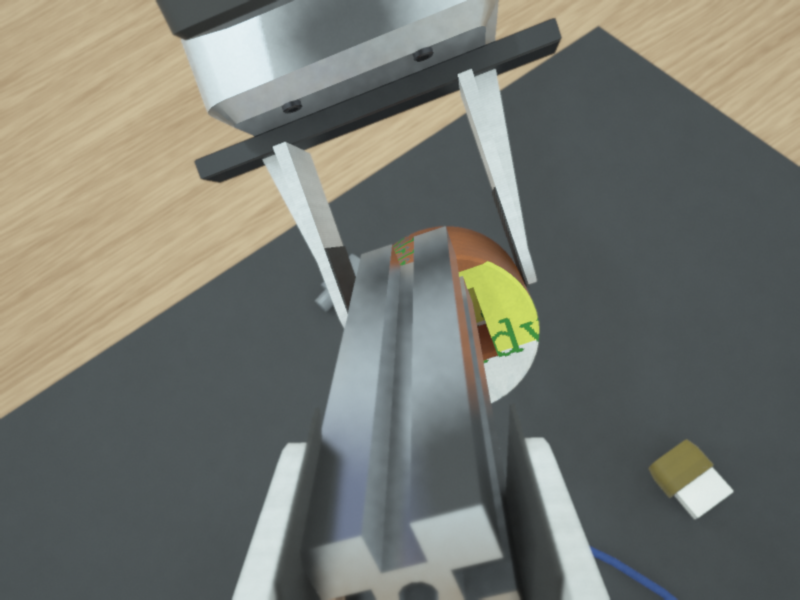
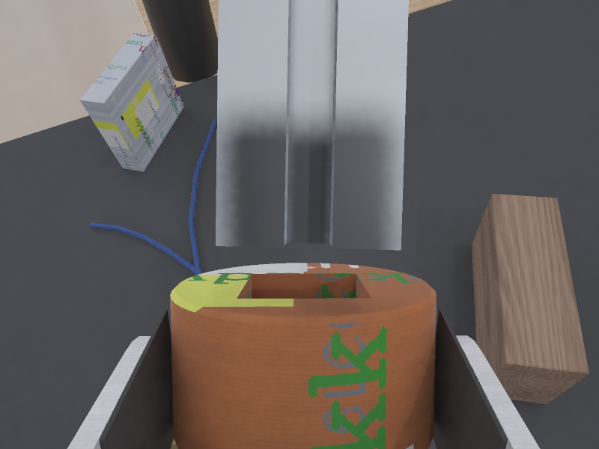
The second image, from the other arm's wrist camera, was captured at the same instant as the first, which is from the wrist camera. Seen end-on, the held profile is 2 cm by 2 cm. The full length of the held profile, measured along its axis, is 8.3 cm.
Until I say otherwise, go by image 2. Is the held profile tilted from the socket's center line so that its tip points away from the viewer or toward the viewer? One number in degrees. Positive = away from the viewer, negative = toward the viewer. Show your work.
Tip at [308, 240]
20 mm back along its center line: [311, 83]
If it were straight, that would be at [308, 83]
The difference has a component of 0.9 px away from the viewer
At about 1.81 px/mm, that's 0.9 / 1.81 = 0.5 mm
Its back end leans asin(0.5 / 20) = 1° that way, so its tip points toward the viewer
Answer: -1
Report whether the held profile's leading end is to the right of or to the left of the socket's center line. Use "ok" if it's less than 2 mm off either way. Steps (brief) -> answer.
Tip at [308, 240], socket at [304, 284]
Gap along the axis ≈ 10.2 mm
Pushed straight in, it lands at [308, 317]
Its miss has a component of 4.1 px to the right
Scale that way ≈ 6.5 px/mm
Offset = 4.1 / 6.5 = 0.6 mm
Answer: ok
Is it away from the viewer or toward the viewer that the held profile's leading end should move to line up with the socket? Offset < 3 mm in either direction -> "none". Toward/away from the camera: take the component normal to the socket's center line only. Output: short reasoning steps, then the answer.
Image 2: tip at [308, 240], socket at [304, 284]
Image 1: tip at [417, 279], socket at [447, 335]
Let g be the gap along the axis, d the offset away from image 2's camera, and s the offset to the right in image 2
s ≈ 0.6 mm
In image 2 it looks 5.7 mm out along the axis: 0.98 g + 0.2 d = 5.7
In image 1 it looks -13.4 mm out along the axis: 0.46 g + 0.87 d + 0.19 s = -13.4
Solving: g = 10.1 mm, d = -20.9 mm
Answer: Away
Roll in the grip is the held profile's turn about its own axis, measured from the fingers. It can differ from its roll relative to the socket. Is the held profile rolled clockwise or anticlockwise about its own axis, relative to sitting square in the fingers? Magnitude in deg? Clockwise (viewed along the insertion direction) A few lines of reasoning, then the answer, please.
Across its tip, its midline runs from [231, 238] to [385, 241]
Square in the fingers, that would run from [238, 236] to [385, 244]
So it's rolled about 18° anticlockwise
Answer: Anticlockwise, 18 degrees
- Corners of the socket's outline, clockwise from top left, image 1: [395, 313], [473, 286], [498, 355], [423, 379]
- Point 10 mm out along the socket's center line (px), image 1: [449, 354]
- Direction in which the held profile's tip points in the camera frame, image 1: [0.02, -0.43, 0.90]
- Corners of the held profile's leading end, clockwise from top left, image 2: [215, 246], [242, 233], [374, 235], [401, 250]
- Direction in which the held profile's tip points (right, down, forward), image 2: [-0.02, 1.00, 0.04]
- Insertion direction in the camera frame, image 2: [0.00, 1.00, 0.07]
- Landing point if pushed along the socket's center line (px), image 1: [417, 263]
